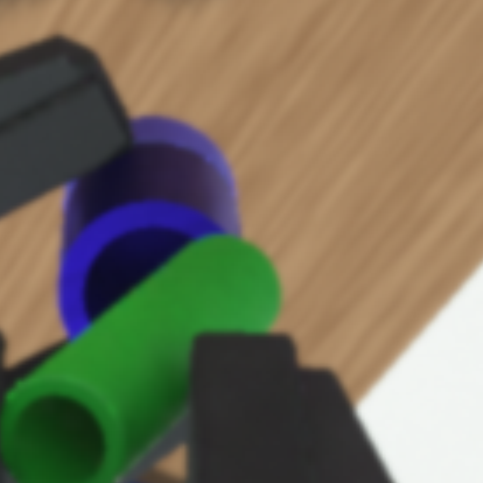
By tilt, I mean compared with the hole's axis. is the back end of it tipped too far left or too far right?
left
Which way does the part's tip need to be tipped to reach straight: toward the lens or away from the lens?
Toward the lens, by 3°.
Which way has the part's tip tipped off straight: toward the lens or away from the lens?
Away from the lens, by 3°.
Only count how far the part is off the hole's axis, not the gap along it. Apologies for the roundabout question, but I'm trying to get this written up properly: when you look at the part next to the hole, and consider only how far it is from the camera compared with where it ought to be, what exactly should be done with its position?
Move it farther from the camera
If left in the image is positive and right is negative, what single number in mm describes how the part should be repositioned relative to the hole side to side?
+4.5 mm
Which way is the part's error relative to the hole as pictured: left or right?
Right
